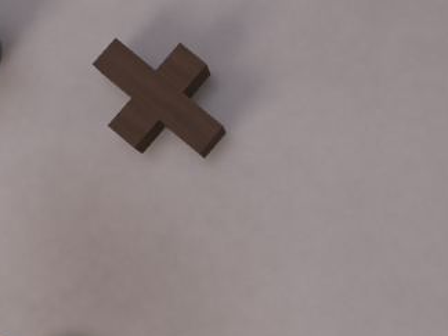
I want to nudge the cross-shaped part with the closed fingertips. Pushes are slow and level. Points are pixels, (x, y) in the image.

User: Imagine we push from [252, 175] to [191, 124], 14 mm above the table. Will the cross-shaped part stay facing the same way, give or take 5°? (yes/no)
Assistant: yes
